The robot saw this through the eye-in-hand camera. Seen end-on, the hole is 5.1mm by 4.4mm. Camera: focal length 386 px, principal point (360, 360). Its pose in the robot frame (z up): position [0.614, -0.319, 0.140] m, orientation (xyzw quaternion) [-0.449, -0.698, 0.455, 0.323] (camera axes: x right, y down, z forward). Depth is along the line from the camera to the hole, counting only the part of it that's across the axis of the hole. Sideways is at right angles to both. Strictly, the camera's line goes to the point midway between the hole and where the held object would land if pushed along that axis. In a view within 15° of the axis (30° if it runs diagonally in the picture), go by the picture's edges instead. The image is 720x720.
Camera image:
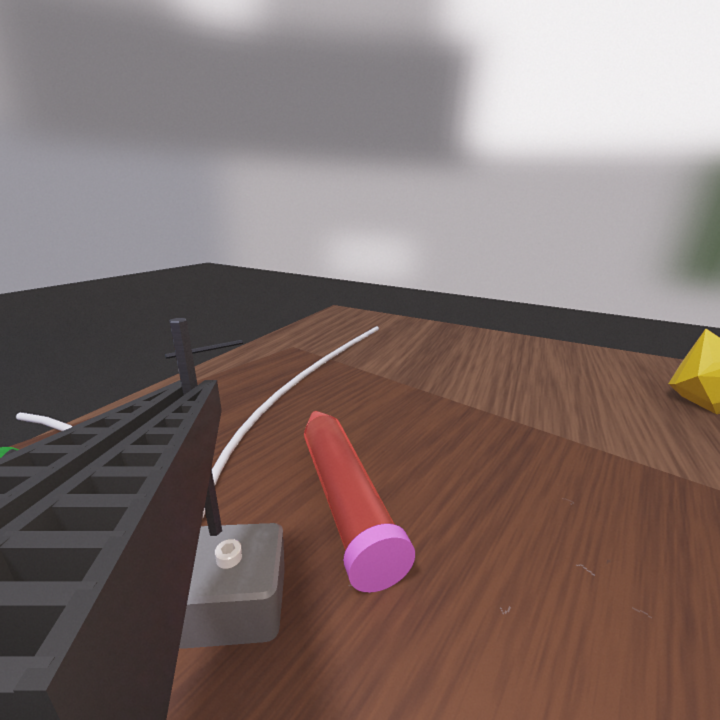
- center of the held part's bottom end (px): (215, 531)
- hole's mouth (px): (228, 548)
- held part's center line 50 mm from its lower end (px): (192, 399)
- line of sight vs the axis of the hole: 43.6°
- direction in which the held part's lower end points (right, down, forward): [0.00, 0.93, 0.37]
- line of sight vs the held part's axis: 47.5°
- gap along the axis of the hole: 8.9 mm
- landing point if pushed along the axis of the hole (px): (218, 551)
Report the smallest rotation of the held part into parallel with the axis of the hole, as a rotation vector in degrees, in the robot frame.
[-2, 0, 0]
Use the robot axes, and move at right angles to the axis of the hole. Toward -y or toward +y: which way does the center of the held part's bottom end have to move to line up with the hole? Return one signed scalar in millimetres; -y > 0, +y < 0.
-2.2
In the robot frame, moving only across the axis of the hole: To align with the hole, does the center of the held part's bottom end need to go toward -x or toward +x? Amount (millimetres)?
-x, 2.3 mm
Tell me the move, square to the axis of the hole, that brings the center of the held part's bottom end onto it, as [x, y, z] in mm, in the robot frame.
[-2.3, 2.2, 0.0]
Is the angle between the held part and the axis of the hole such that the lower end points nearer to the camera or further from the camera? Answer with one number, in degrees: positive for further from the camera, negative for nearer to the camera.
-1.6
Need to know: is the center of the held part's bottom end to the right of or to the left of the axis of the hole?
left
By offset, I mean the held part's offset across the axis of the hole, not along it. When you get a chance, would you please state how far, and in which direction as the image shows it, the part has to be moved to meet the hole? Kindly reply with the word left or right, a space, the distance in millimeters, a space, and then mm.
right 3.2 mm
